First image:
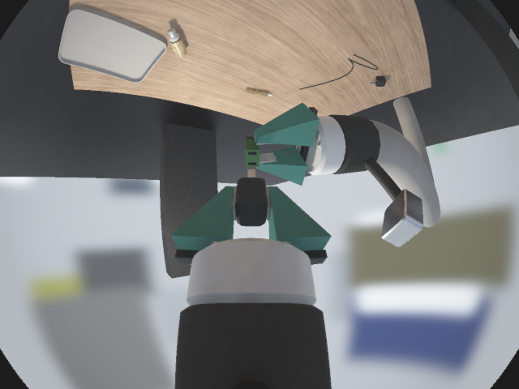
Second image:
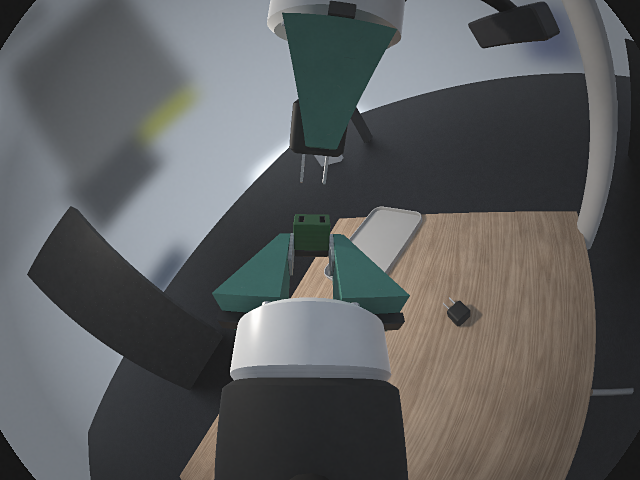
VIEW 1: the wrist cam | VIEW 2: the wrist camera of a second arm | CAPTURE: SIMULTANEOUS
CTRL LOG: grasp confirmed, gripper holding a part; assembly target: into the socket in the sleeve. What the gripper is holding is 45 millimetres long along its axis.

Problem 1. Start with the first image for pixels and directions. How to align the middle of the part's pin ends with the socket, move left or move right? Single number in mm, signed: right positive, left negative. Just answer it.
+0.5
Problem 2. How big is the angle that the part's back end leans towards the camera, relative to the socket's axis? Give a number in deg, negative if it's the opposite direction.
+4.6
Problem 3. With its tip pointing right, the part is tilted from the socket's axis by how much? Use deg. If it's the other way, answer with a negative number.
+0.1
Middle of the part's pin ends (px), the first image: (251, 175)
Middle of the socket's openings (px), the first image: (252, 158)
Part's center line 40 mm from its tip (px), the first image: (251, 211)
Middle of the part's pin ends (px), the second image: (312, 181)
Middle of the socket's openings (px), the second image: (312, 219)
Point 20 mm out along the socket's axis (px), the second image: (312, 187)
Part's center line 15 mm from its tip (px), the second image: (315, 156)
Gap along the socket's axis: 23.4 mm
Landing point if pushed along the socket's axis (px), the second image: (312, 218)
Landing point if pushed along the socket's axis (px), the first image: (251, 158)
